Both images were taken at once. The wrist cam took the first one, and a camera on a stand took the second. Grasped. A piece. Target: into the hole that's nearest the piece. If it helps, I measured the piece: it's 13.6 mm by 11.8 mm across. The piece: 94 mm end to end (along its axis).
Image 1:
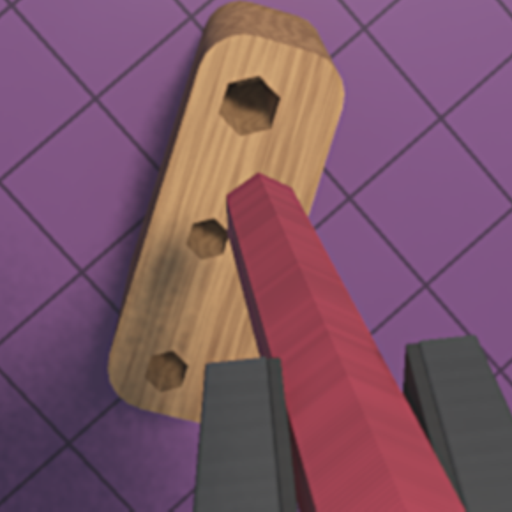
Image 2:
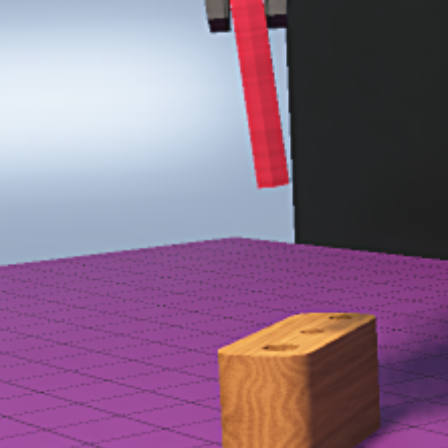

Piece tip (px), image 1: (260, 210)
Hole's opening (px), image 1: (249, 105)
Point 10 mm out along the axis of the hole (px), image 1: (250, 118)
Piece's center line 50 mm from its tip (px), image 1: (317, 357)
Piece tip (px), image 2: (273, 184)
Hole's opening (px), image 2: (281, 347)
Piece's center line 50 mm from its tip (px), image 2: (254, 50)
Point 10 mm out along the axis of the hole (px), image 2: (279, 321)
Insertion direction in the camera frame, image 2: [0.04, 1.00, 0.09]
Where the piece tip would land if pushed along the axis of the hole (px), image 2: (280, 347)
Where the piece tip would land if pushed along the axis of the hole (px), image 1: (249, 105)

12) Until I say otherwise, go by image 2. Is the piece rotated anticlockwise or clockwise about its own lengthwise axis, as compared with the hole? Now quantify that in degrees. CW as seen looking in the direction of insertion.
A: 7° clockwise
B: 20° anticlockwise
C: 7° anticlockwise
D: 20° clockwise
B

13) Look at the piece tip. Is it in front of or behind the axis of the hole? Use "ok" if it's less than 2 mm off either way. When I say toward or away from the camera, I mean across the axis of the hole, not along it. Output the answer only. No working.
ok

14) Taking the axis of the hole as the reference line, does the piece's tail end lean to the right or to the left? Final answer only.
Left

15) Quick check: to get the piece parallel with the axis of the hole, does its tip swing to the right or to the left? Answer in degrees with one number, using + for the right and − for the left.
-6

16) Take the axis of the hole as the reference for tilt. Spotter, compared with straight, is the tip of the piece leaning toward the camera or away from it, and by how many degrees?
Away from the camera, 4°
